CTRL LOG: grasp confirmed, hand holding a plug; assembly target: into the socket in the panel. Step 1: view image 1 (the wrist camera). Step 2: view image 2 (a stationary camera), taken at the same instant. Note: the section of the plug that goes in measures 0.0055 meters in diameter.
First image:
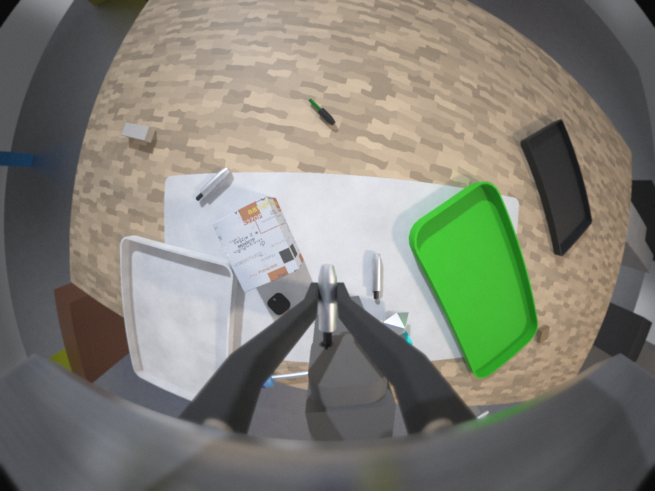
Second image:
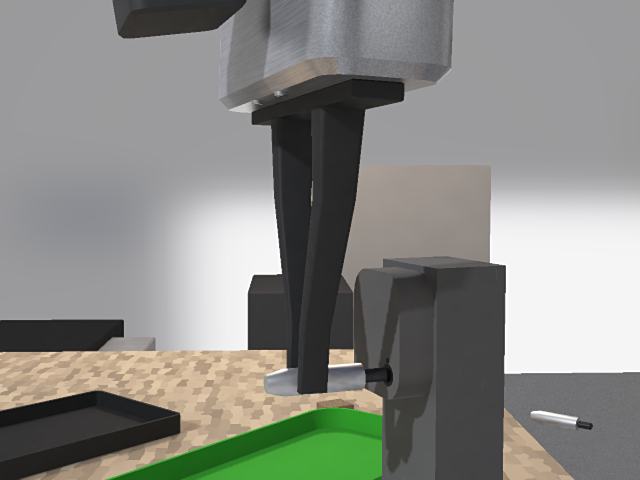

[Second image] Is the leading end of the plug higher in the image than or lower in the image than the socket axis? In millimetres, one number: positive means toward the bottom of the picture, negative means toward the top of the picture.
-0.4

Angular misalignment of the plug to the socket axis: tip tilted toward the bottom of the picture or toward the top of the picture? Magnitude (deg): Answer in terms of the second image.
1° down

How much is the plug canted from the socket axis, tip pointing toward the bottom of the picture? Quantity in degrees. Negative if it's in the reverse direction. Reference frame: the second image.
1

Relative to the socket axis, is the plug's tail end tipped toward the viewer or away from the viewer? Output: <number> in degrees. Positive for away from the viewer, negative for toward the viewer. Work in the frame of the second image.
5

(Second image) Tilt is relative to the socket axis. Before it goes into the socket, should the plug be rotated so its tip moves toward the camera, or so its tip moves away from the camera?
It should be rotated so its tip moves away from the camera.

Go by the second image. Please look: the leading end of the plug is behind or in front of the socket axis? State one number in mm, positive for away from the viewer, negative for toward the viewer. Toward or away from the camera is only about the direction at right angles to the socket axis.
0.5
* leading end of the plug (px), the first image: (327, 343)
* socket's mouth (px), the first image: (326, 343)
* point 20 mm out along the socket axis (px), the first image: (323, 315)
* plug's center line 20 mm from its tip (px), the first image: (327, 314)
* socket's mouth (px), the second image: (387, 375)
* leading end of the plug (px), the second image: (386, 374)
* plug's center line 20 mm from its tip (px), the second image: (339, 378)
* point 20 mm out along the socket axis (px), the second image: (342, 379)
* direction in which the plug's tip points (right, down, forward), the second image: [0.95, -0.03, 0.32]
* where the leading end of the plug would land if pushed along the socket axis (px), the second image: (387, 374)
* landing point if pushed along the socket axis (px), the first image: (327, 344)
